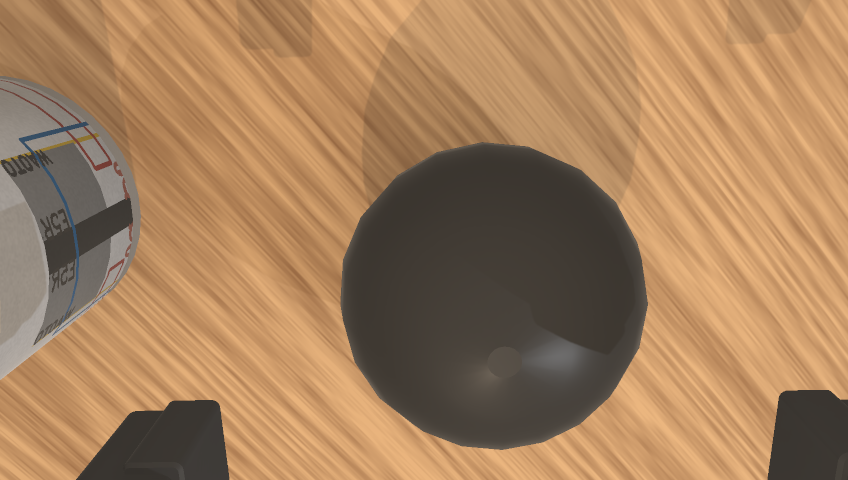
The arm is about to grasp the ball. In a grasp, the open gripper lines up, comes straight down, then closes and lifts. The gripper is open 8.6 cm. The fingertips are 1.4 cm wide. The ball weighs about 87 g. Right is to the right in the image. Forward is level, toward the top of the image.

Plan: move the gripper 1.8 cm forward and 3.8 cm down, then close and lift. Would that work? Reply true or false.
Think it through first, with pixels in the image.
Open fingertips: (271, 264) and (693, 255)
Their height above the table: 4.1 cm
Way in: clear.
The fingers overlap it by 2.4 cm from their tips.
Width at the pads: 6.1 cm
Once gripped, the pads press on it about 15° from head-on.
Weight: about 87 g
Center of mass: (490, 293), 1.0 cm horizontally from the middle of where it's gripped
The pads can hold that.
Answer: true
